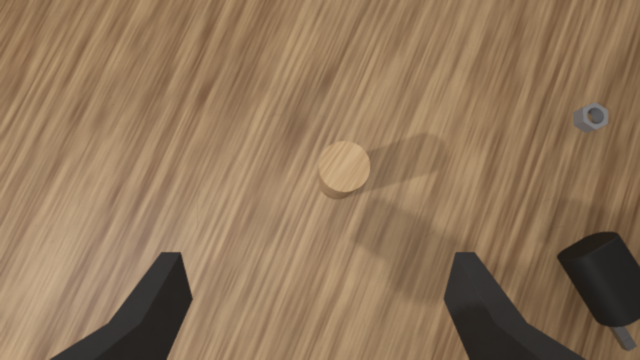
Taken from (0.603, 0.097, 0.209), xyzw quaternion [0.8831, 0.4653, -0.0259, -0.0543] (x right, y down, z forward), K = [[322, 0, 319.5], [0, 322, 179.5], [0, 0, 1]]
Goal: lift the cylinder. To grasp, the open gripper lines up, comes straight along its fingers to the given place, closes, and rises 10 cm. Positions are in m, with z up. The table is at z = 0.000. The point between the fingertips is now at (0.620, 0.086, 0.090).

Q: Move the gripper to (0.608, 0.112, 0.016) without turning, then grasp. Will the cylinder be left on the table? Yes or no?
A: Yes

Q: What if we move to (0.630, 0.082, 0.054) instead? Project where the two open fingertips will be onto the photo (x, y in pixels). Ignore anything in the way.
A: (222, 285) and (424, 285)

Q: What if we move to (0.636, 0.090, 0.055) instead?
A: (243, 286) and (446, 286)
